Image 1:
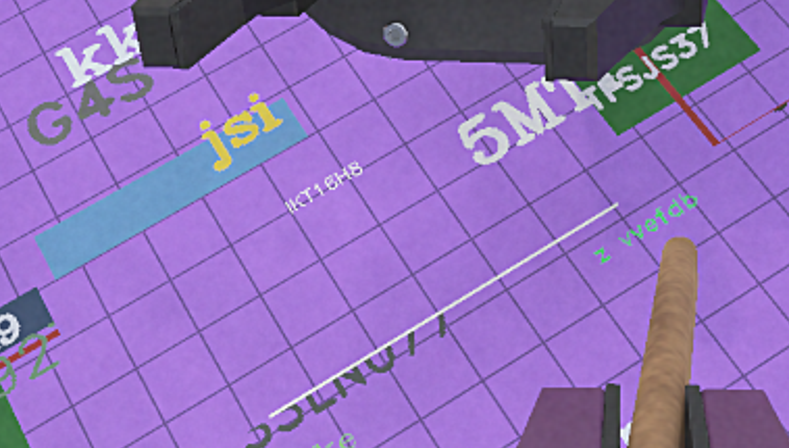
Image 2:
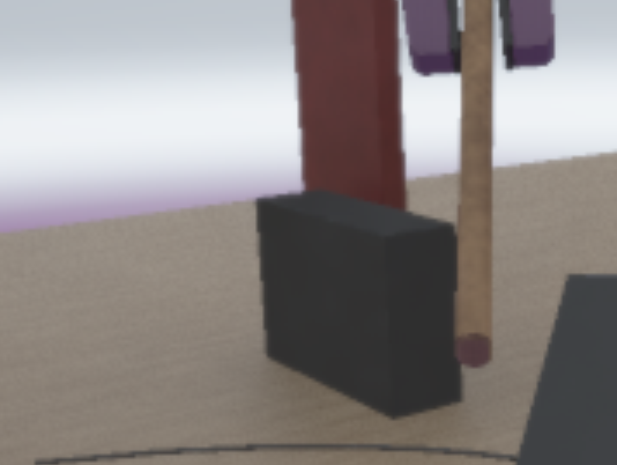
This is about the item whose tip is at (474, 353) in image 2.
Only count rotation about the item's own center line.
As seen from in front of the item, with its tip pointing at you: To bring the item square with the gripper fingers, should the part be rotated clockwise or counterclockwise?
Counterclockwise
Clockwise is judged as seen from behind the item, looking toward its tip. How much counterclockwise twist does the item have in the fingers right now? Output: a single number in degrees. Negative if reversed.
+3
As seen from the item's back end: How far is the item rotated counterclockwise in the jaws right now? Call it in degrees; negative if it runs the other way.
+3
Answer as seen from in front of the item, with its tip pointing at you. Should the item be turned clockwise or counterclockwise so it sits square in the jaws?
Counterclockwise
